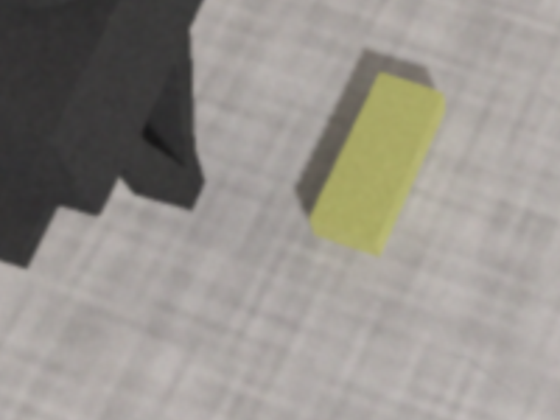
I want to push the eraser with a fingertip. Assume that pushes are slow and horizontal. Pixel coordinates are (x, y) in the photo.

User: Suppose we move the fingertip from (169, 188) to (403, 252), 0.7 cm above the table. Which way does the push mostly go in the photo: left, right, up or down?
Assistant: right

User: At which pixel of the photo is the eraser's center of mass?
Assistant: (379, 163)

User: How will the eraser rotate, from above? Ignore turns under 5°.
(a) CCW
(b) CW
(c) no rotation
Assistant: a
